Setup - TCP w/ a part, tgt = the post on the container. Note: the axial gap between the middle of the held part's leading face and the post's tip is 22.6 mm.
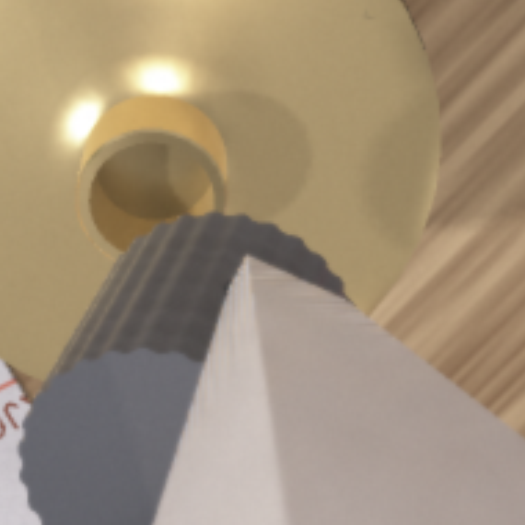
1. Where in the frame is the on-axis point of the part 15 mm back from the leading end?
(184, 434)

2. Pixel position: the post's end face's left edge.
(75, 199)

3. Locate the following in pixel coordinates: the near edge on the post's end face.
(152, 129)

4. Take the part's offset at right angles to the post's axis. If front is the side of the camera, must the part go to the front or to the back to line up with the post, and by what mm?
To the front, 2 mm.

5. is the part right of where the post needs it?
yes

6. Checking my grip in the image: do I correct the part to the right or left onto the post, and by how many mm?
Left, 7 mm

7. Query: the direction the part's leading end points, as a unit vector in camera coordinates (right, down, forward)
[0.23, -0.39, 0.89]

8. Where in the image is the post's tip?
(151, 201)

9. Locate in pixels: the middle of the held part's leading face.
(229, 331)

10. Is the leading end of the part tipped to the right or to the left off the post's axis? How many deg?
Right, 13°

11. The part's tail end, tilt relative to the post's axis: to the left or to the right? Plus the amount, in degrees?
Left, 13°

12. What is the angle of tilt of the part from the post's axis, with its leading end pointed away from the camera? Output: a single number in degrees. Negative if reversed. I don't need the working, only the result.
-5

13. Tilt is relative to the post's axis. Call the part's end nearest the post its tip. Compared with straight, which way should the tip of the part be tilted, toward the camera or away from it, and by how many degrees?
Away from the camera, 5°

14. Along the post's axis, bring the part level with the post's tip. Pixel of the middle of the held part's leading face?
(225, 224)
